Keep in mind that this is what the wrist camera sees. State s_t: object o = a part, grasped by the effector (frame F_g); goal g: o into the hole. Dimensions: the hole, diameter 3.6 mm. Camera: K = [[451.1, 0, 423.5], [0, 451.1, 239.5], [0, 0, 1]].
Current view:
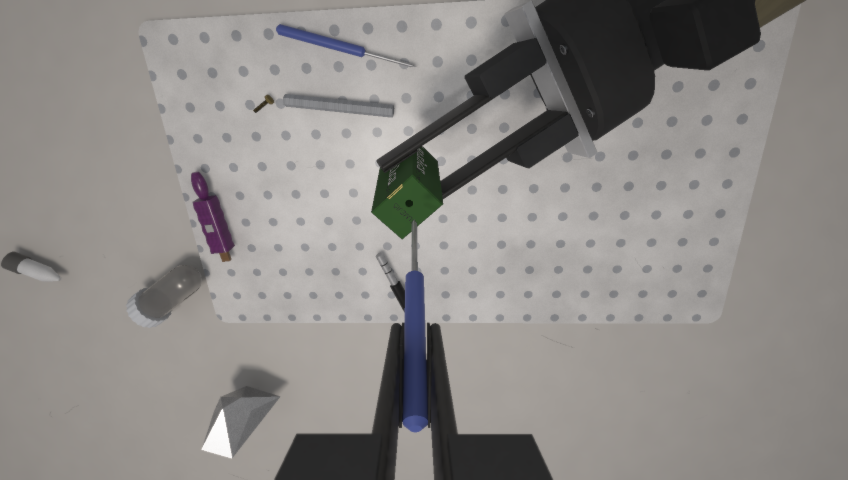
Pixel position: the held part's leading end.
[414, 219]
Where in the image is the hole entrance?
[409, 203]
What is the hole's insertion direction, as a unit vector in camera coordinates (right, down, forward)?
[-0.02, -0.49, 0.87]
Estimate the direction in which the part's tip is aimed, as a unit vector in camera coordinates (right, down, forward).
[-0.02, -0.60, 0.80]
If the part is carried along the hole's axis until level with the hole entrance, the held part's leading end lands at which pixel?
[414, 204]
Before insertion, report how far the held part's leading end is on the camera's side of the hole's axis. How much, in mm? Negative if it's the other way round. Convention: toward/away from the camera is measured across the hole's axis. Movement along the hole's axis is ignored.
-0.2
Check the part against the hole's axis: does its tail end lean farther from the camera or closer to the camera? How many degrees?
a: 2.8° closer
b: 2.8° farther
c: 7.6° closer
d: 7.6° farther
d
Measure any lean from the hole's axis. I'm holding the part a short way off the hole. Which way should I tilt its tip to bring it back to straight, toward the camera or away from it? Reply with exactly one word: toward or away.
away
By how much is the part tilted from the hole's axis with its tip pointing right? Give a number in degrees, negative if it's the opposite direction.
-0.4
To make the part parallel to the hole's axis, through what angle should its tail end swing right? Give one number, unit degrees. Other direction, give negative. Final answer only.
-0.4
